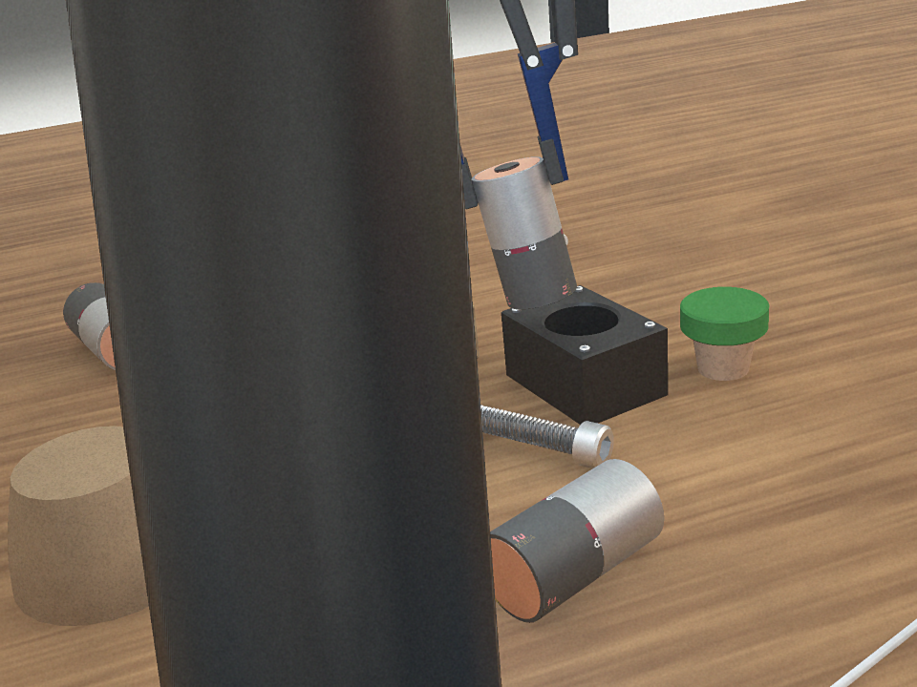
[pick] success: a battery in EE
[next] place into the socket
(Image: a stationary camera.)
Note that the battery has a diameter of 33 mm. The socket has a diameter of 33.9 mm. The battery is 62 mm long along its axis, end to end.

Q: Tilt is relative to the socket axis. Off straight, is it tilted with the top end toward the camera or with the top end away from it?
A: Top away

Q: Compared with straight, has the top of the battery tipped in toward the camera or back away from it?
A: It has tipped 5.6 degrees back away from the camera.

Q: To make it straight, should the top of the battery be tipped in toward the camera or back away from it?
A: It should be tipped 5.6 degrees in toward the camera.

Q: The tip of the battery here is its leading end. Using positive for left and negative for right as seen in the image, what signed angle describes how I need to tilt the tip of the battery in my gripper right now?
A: 11.0°

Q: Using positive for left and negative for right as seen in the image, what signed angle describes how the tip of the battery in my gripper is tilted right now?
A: -11.0°

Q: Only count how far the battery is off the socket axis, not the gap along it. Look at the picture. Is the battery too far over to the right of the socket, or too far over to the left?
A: left
